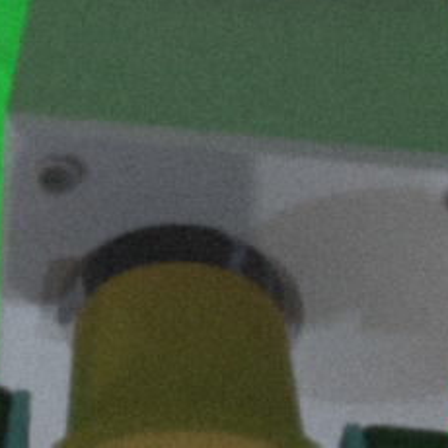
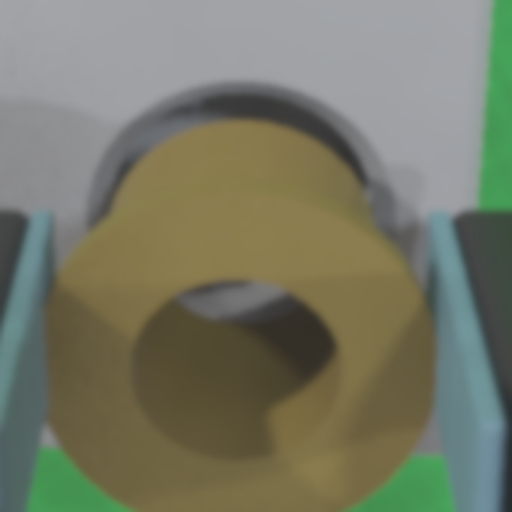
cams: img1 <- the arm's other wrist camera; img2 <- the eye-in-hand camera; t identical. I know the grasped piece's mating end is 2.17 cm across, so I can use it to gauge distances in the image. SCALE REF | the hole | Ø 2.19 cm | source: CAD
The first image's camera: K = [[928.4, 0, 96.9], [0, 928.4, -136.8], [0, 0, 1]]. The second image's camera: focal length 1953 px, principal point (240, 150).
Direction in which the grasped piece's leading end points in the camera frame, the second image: [0.02, -0.44, 0.90]
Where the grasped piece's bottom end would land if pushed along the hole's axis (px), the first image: (178, 315)
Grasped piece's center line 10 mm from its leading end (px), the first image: (183, 437)
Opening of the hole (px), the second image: (241, 223)

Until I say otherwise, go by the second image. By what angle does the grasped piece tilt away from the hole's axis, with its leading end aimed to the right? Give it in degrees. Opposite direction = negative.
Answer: 0
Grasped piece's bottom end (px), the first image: (179, 341)
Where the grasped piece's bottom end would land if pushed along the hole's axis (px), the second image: (242, 223)
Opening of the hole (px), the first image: (179, 316)
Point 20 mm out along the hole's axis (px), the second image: (237, 351)
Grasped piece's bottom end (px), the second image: (241, 241)

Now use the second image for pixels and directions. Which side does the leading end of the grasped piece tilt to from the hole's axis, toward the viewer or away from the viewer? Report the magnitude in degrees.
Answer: 0°
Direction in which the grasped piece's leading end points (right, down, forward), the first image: [0.04, -0.40, 0.91]
